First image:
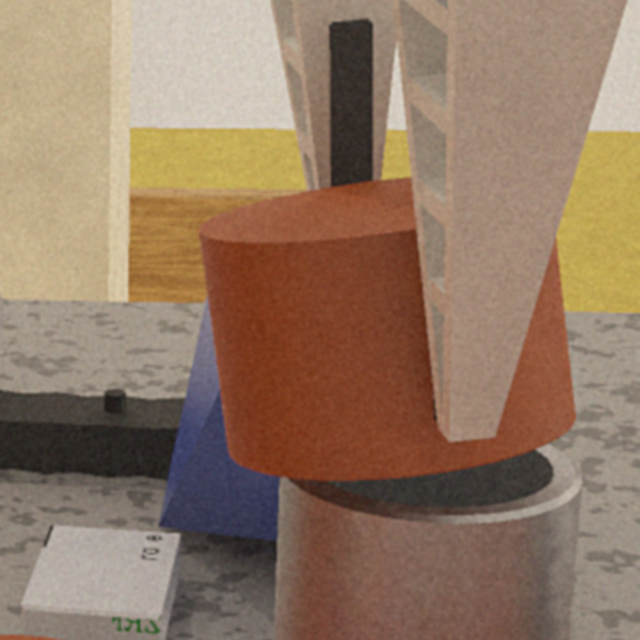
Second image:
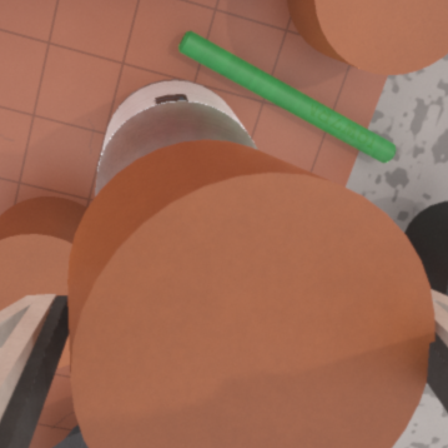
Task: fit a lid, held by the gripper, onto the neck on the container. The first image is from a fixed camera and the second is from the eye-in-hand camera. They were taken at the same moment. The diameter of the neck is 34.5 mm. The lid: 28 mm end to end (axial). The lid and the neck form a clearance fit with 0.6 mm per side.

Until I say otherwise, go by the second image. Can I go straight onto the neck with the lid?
Not yet. Tilt the lid's rear end 9° left and 6° farther from the camera, pivoting on its leading end. Move the lid 0.8 mm left and 3.6 mm farther from the camera. Then slide it straight on.
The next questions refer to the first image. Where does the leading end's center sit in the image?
(399,433)
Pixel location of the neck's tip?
(429,463)
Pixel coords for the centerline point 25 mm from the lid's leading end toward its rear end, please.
(373,228)
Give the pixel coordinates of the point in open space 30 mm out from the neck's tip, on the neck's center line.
(442,220)
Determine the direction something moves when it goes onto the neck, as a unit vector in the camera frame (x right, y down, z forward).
[0.04, 0.95, 0.31]
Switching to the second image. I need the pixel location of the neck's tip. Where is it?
(199,281)
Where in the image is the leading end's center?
(202,271)
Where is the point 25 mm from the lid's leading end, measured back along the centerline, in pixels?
(256,349)
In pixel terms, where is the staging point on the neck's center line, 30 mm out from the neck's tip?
(225,413)
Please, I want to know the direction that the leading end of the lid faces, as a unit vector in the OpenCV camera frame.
[-0.20, -0.18, 0.96]
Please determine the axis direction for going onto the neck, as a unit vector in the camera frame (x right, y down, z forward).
[-0.07, -0.31, 0.95]
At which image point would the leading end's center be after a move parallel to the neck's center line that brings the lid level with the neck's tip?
(200,260)
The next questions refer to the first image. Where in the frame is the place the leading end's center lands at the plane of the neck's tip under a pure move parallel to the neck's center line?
(397,464)
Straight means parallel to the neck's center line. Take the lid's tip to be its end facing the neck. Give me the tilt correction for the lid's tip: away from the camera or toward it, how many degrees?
Away from the camera, 5°
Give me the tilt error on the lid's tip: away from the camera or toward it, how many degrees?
Toward the camera, 5°
